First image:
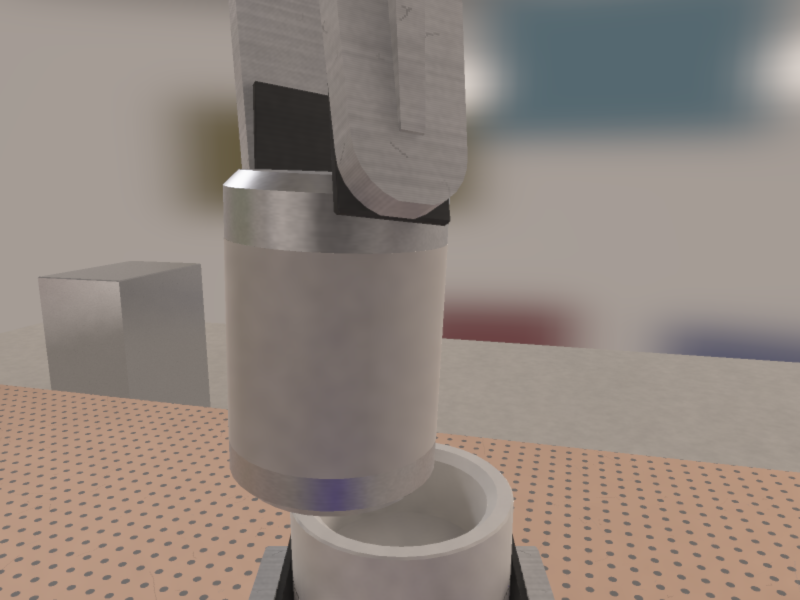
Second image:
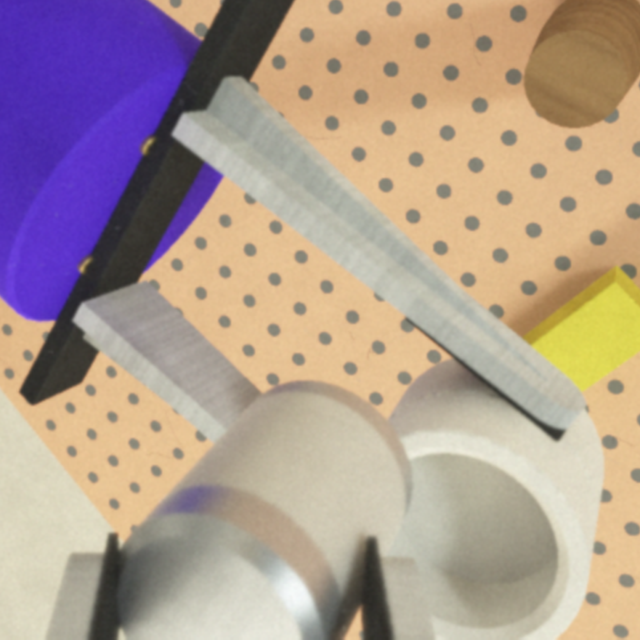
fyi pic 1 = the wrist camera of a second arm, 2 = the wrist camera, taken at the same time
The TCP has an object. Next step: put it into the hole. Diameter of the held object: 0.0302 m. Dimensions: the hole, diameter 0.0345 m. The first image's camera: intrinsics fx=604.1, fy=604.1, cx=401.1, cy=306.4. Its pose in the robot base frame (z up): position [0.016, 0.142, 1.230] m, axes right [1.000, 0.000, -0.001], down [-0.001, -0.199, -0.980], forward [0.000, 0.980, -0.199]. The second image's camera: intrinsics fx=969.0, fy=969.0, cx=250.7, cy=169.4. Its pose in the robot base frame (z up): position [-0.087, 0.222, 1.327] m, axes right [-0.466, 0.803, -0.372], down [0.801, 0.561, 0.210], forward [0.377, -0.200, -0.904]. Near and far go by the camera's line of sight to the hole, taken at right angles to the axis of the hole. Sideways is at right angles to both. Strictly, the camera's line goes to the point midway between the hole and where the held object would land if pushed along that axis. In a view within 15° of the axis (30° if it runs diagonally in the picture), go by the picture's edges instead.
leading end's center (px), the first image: (333, 467)
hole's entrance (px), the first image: (401, 488)
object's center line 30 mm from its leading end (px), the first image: (337, 271)
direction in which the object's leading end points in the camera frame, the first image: [-0.04, 0.97, 0.23]
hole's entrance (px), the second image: (457, 547)
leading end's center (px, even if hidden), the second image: (326, 460)
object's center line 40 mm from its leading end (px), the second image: (218, 614)
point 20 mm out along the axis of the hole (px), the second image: (431, 614)
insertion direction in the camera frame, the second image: [0.40, -0.19, 0.90]
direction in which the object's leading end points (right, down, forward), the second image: [0.41, -0.23, 0.88]
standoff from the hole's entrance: 19.4 mm
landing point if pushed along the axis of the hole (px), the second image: (361, 411)
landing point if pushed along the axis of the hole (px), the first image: (336, 579)
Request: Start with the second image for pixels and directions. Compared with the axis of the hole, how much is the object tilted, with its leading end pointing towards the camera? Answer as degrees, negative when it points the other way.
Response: 2
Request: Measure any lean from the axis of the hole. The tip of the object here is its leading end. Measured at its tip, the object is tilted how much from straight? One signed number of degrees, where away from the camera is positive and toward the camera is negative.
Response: -2°
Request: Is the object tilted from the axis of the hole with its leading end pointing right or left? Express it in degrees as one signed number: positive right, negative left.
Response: 0
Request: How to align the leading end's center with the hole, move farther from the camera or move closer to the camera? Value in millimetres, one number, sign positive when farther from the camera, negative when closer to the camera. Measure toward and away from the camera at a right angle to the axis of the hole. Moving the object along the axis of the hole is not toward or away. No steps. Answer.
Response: 14.1
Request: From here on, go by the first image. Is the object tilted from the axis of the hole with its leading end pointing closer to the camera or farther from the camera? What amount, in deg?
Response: 0°
